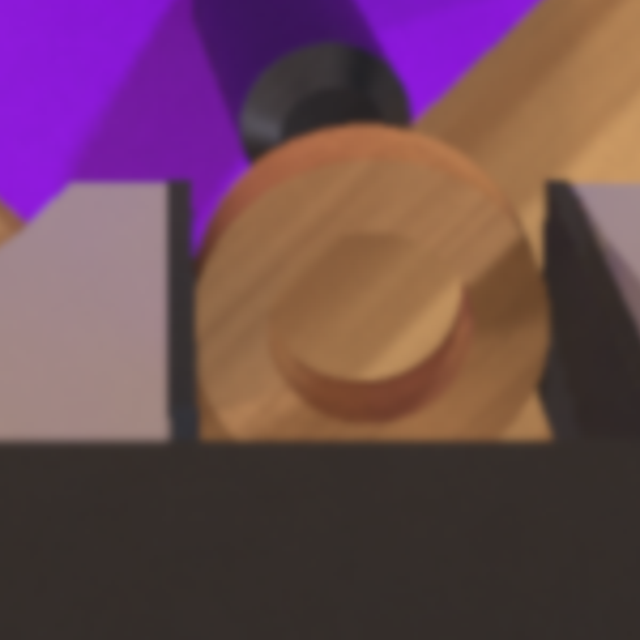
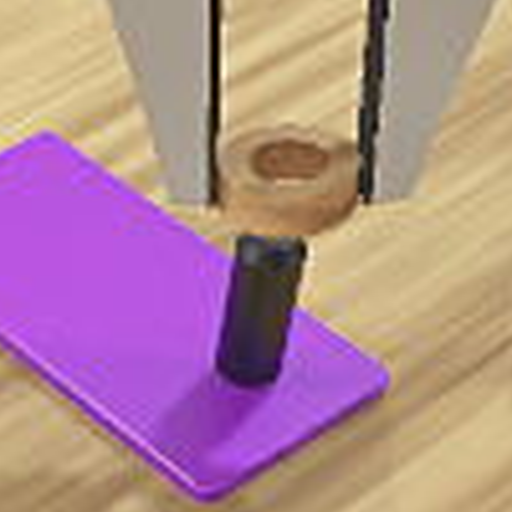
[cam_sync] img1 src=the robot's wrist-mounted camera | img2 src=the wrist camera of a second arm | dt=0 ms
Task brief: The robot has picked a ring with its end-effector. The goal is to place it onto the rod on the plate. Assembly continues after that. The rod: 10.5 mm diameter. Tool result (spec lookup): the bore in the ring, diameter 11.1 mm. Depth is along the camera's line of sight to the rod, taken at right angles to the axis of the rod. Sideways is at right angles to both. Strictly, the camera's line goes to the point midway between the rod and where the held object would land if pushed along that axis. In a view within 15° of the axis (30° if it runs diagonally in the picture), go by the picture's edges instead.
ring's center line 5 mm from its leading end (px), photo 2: (288, 168)
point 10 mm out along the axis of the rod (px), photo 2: (285, 178)
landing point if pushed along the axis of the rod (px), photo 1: (330, 217)

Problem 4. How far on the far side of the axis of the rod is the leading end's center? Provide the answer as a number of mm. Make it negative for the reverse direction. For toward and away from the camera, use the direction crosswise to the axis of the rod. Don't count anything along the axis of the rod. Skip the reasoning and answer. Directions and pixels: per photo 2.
-5.0

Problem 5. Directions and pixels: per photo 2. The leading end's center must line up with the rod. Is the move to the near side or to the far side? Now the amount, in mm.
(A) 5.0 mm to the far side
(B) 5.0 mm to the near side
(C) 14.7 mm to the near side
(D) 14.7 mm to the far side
A
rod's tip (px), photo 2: (274, 236)
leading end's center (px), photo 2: (286, 200)
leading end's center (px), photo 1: (362, 288)
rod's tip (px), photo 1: (332, 137)
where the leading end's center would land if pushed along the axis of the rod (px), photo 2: (274, 258)

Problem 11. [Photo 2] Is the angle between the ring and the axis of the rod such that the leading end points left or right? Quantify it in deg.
right, 7.4°

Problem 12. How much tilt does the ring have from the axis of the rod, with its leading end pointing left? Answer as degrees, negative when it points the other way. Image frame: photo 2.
-7.4
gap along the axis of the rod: 10.1 mm

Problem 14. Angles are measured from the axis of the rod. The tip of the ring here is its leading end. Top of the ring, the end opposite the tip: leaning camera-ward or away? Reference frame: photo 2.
Away
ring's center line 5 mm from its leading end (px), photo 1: (368, 320)
